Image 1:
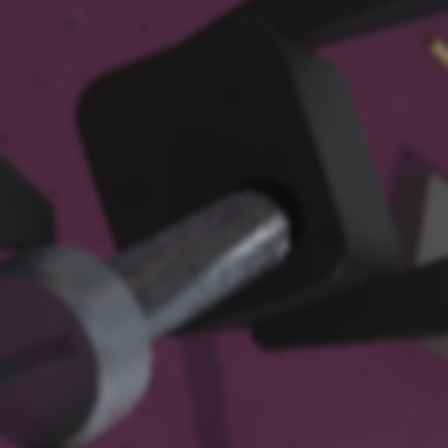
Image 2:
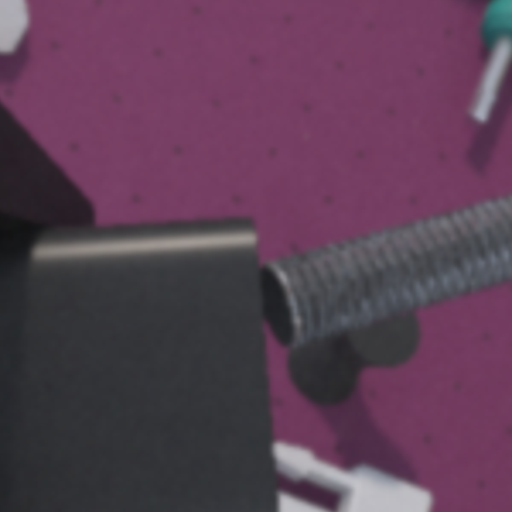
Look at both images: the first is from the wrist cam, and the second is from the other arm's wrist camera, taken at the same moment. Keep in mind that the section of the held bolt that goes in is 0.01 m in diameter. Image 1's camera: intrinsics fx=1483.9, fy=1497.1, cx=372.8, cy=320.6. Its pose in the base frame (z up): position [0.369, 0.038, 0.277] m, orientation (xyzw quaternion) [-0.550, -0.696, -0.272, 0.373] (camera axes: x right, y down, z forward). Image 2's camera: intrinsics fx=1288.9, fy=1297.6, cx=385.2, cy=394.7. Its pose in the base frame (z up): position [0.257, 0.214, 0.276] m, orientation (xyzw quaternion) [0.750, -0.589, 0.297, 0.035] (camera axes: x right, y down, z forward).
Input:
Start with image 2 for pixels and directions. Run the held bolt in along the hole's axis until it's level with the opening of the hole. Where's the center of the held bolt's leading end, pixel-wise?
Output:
(256,307)
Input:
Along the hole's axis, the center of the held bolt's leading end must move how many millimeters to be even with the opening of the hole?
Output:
2.0 mm
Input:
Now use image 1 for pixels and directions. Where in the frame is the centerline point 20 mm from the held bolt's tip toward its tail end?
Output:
(175,275)
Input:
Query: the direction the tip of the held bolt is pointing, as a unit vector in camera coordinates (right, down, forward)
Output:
[0.36, -0.30, 0.88]
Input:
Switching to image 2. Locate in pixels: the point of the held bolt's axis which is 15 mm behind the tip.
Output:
(397,271)
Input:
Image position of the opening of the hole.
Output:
(257,316)
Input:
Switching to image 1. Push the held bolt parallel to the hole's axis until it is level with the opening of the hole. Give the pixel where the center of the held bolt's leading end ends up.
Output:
(258,231)
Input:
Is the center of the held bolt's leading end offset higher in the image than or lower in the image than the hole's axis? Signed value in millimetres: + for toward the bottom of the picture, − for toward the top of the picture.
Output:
+1.4
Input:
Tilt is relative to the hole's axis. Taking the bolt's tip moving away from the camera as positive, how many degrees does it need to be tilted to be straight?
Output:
7.0°
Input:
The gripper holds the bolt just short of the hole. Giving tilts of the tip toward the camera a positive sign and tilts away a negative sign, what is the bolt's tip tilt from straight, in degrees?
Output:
+7.0°
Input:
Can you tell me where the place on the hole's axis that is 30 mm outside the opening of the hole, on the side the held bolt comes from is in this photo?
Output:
(177,209)
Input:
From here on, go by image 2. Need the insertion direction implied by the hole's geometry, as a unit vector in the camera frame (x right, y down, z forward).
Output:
[-0.98, 0.08, -0.16]
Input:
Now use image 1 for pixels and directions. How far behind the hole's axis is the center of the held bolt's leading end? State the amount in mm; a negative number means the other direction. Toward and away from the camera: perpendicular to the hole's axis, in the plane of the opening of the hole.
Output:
+0.5
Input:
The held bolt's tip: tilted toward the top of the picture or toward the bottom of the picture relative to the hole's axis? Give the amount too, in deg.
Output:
Up, 17.0 degrees
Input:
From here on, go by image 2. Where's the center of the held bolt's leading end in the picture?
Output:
(275,306)
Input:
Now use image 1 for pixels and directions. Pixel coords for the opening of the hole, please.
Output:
(263,220)
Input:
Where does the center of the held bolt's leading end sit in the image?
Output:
(253,230)
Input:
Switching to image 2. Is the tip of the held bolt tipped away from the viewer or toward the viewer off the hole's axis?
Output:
Toward
